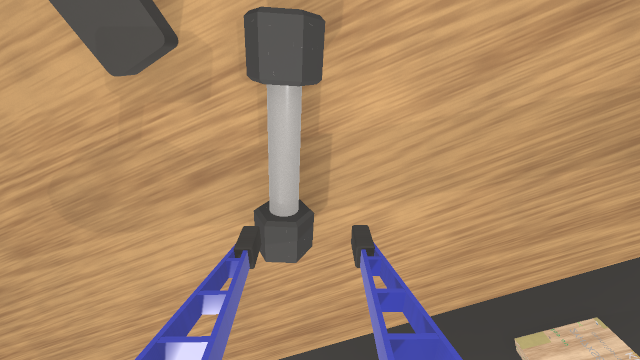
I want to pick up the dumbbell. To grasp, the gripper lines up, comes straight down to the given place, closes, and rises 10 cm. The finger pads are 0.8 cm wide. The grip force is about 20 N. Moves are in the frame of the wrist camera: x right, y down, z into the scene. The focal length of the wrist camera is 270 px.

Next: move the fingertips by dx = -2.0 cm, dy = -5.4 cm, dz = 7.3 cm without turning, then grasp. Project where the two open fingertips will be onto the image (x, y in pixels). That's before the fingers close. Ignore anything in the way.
(255, 139) and (312, 139)

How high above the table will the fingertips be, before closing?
2.8 cm

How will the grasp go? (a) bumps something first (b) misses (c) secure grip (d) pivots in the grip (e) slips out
e

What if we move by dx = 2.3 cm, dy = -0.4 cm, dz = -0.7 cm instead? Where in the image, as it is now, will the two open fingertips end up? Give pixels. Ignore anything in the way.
(311, 230) and (407, 229)

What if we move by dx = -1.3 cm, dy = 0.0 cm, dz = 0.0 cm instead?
(232, 235) and (323, 234)

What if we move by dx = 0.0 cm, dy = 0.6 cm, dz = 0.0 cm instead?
(260, 247) and (351, 247)

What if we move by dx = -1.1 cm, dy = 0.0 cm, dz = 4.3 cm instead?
(258, 221) and (325, 220)

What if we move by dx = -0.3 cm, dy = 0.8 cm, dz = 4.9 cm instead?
(272, 232) and (337, 232)

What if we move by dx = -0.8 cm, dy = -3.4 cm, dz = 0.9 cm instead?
(248, 162) and (332, 162)

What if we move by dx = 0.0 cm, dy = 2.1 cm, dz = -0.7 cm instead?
(257, 287) and (353, 286)

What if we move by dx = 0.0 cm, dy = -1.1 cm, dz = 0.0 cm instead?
(260, 210) and (351, 209)
